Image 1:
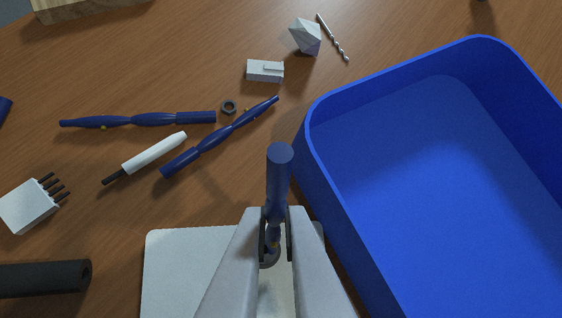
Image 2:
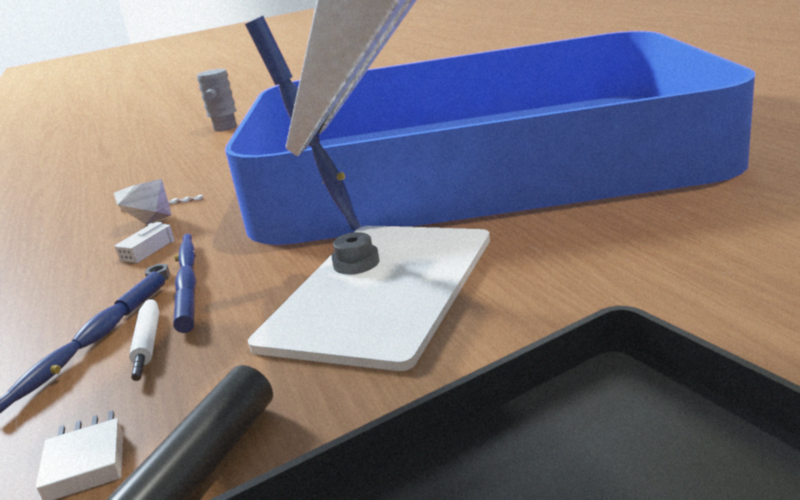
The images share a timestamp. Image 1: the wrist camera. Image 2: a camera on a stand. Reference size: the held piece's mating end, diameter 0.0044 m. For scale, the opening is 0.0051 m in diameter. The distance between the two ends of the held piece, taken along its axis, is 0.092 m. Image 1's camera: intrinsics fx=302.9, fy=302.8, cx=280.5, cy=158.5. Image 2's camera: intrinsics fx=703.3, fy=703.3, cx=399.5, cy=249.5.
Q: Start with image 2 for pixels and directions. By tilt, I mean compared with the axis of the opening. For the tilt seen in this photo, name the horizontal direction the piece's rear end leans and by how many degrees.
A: Left, 15°
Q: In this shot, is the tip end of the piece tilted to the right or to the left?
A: It's tilted to the right.
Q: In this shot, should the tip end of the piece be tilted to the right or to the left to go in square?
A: It should be tilted to the left.
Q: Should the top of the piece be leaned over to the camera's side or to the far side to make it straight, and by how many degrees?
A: To the camera's side, 3 degrees.
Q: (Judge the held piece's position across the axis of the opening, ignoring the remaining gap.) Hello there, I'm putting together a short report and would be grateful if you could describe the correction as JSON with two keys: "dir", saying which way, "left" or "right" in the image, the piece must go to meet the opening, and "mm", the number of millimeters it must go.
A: {"dir": "left", "mm": 3}
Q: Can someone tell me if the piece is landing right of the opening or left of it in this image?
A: It's landing right of it.
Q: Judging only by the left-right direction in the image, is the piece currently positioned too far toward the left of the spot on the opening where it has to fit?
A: No
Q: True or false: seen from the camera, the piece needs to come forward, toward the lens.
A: True
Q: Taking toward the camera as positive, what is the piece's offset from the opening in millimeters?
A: -2 mm
